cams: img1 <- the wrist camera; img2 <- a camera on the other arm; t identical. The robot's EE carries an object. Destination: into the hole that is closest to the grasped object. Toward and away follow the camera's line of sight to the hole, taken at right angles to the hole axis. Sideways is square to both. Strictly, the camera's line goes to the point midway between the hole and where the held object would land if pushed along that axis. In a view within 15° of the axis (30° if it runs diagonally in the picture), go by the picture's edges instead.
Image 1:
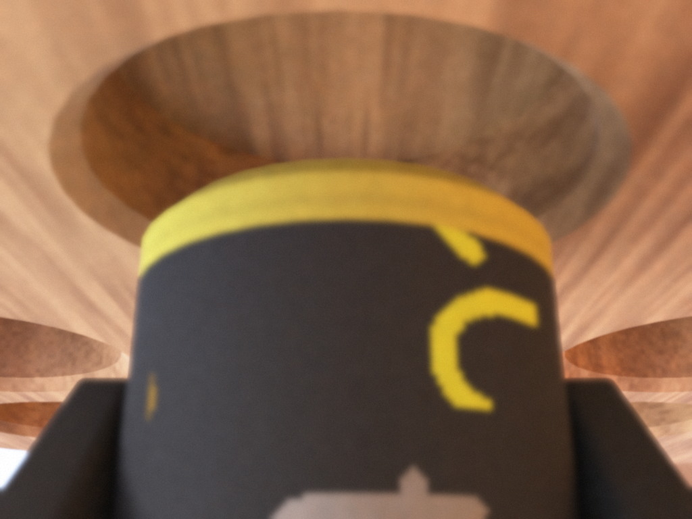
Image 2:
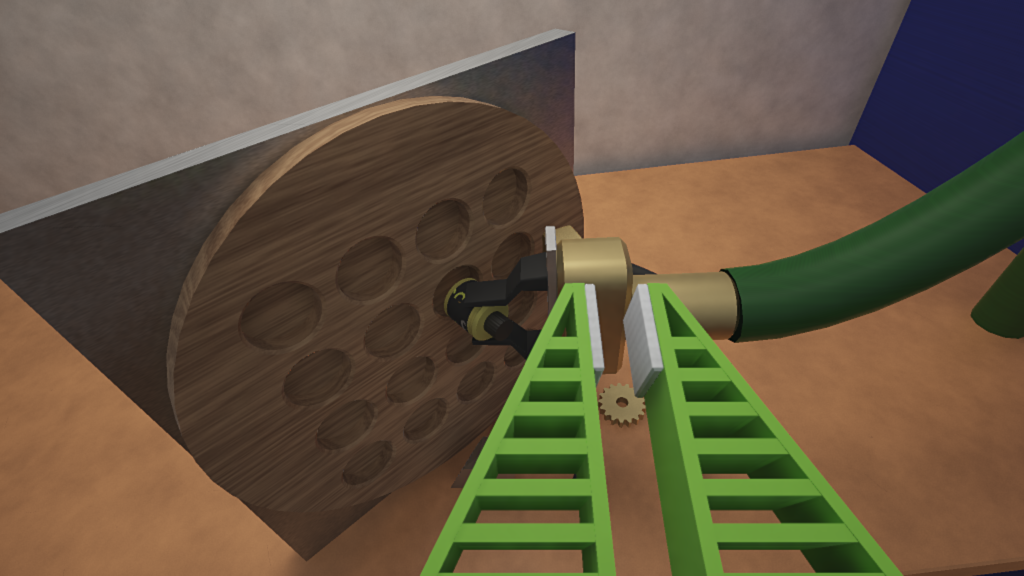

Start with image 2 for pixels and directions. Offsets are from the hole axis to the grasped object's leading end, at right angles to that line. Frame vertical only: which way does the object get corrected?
Toward the top
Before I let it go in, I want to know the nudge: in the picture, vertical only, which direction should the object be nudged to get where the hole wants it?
Up
